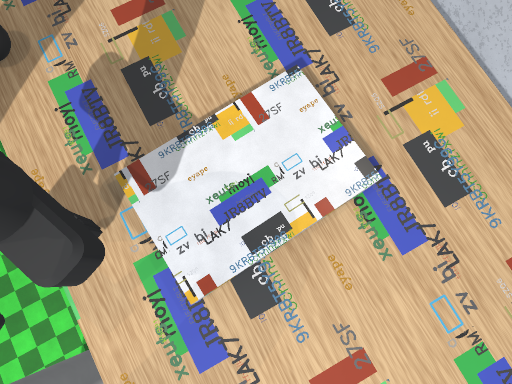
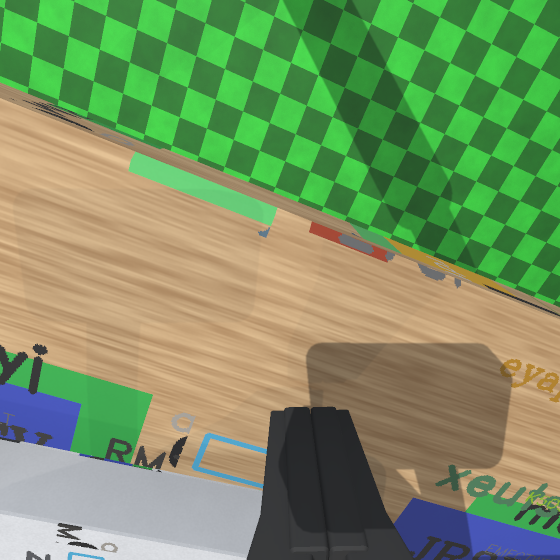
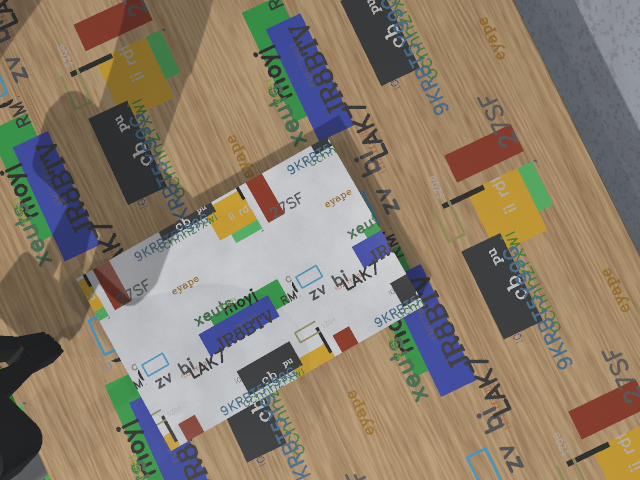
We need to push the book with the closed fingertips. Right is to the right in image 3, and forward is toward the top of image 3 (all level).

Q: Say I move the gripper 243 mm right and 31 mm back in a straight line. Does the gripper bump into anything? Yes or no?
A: Yes
